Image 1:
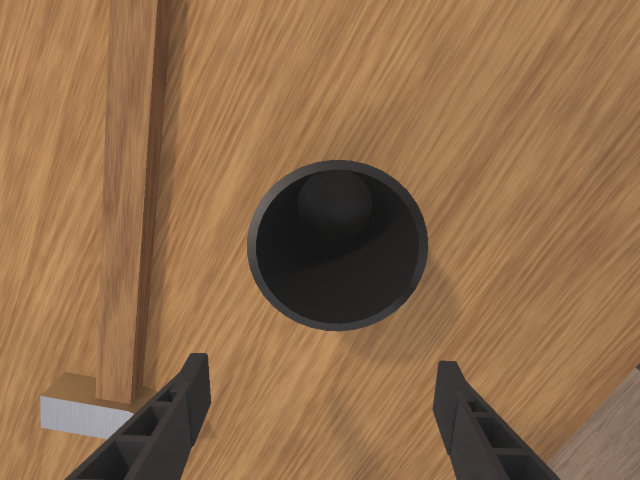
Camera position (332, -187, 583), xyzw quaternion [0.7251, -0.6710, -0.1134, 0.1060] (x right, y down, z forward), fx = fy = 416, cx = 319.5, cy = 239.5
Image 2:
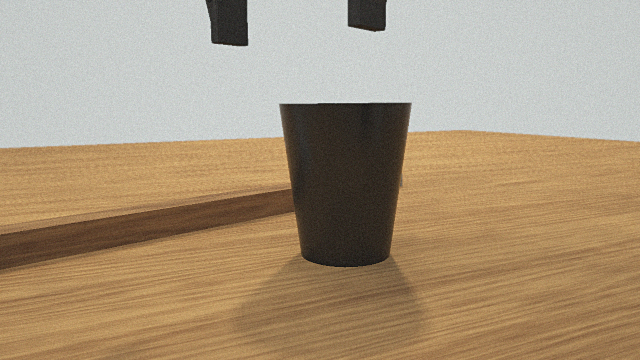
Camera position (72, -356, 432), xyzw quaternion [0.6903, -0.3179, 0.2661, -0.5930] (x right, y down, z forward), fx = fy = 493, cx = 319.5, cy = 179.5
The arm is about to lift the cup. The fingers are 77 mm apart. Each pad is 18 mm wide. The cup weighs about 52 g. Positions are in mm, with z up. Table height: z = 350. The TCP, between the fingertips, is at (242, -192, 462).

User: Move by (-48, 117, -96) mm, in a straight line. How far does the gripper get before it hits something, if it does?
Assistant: All the way

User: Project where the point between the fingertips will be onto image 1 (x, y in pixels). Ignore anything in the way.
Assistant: (122, 333)

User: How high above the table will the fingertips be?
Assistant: 16 mm

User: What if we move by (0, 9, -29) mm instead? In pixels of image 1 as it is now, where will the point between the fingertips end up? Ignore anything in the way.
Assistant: (300, 335)

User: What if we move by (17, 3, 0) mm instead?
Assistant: (315, 336)

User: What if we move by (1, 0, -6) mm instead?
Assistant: (322, 370)
